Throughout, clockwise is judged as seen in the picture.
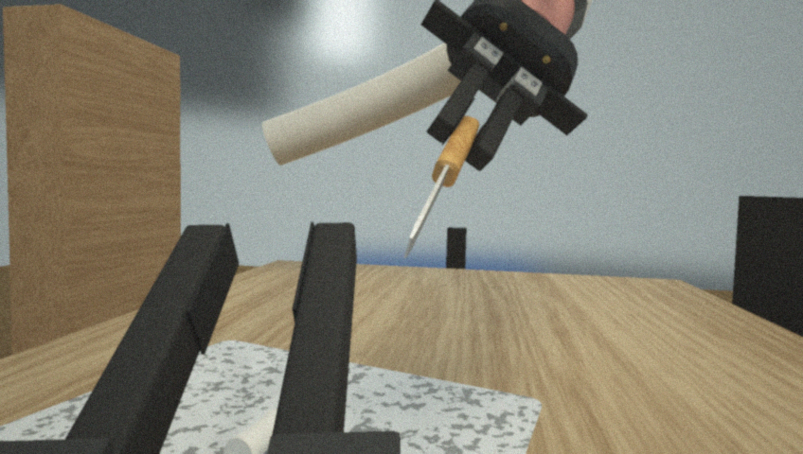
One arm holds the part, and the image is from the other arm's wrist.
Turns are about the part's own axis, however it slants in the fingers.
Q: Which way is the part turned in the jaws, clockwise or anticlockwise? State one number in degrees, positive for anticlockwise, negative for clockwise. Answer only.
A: 19
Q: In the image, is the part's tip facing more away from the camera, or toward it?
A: Toward
